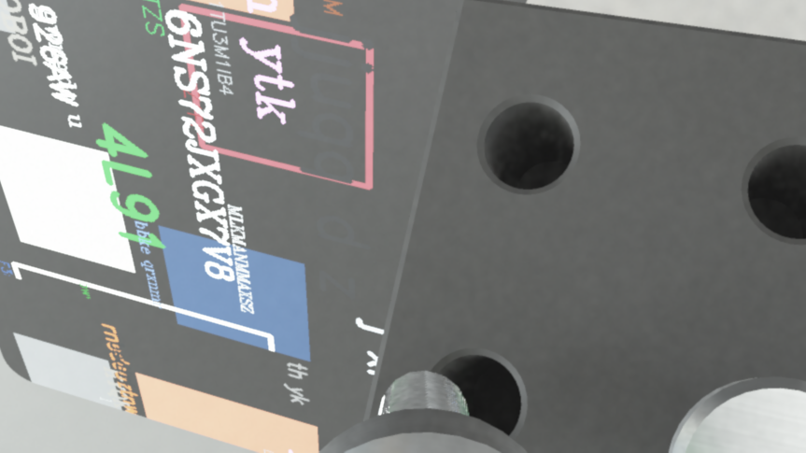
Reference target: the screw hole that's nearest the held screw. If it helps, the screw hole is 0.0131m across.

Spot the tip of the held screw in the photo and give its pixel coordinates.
(423, 413)
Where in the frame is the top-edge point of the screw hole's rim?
(473, 354)
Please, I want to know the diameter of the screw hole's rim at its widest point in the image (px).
97
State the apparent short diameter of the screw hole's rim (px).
93
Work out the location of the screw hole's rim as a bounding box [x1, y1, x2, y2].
[427, 354, 520, 451]
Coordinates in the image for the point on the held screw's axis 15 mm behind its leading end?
(423, 437)
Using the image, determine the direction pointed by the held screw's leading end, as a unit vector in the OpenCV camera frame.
[0.00, 0.04, 1.00]
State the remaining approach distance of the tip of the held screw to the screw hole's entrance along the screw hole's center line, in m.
Unclear when looking along the axis: probably 0.0000 to 0.0150 m. A side view would settle it.
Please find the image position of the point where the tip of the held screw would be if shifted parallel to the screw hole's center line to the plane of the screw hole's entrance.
(429, 412)
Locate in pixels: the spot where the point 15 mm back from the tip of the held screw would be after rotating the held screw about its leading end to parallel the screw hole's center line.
(397, 415)
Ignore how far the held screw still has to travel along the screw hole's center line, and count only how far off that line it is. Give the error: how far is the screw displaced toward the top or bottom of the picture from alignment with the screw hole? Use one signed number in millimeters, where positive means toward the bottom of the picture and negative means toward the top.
+1.4 mm
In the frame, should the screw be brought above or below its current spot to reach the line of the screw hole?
Above
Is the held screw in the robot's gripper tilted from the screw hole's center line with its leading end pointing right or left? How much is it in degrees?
12 deg left
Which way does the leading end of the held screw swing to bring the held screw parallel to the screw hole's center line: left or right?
Right
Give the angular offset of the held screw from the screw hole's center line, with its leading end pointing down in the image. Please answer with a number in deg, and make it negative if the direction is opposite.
-10
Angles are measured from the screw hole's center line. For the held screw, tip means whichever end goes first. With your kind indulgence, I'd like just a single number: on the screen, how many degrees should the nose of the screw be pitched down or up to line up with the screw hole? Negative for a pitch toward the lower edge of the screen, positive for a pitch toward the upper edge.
-10°
